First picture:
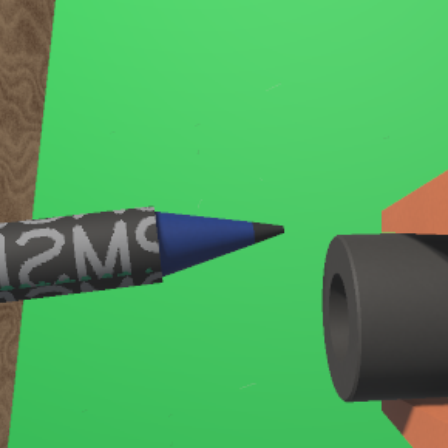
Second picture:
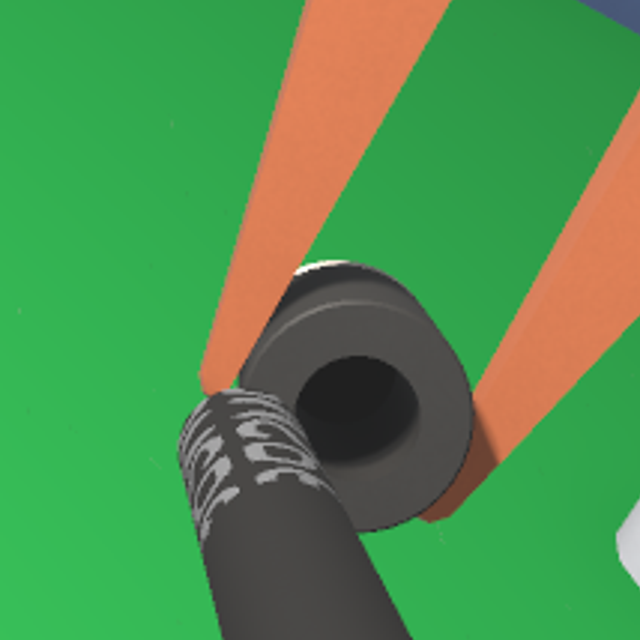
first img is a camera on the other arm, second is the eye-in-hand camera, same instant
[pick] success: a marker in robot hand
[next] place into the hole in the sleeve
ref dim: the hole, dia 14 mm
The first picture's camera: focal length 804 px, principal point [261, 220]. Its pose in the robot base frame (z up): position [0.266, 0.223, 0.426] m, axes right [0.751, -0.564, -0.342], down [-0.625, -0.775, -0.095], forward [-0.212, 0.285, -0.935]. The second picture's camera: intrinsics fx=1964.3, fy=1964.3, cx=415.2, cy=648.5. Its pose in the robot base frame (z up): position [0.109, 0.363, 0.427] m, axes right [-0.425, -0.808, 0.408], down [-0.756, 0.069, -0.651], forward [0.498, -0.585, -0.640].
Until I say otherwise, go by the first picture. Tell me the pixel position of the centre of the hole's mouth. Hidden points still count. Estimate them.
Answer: [338, 317]
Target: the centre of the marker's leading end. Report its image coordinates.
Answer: [283, 229]
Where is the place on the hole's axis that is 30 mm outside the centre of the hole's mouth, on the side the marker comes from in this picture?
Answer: [144, 325]
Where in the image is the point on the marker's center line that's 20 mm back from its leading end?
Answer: [159, 244]
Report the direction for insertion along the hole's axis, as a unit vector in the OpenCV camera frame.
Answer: [0.99, -0.02, 0.12]
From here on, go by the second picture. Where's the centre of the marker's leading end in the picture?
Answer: [224, 405]
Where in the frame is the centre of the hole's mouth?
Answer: [357, 419]
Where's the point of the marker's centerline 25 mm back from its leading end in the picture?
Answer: [246, 462]
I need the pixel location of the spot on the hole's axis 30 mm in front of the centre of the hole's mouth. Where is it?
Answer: [376, 477]
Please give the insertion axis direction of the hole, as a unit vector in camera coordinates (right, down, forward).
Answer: [-0.09, -0.29, 0.95]
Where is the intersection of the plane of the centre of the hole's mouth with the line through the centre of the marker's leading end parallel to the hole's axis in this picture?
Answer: [224, 392]
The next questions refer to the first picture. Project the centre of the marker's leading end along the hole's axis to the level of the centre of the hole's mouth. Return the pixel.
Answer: [329, 228]
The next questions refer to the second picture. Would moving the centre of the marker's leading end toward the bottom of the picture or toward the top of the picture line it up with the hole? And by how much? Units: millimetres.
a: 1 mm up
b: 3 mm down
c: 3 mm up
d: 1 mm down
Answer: b
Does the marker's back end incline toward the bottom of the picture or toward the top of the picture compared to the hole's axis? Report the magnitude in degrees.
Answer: 2 deg down
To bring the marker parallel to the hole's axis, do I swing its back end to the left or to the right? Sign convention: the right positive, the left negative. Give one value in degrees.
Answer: -5
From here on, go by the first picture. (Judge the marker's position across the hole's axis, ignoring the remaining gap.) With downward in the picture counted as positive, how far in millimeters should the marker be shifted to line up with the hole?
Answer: +14 mm
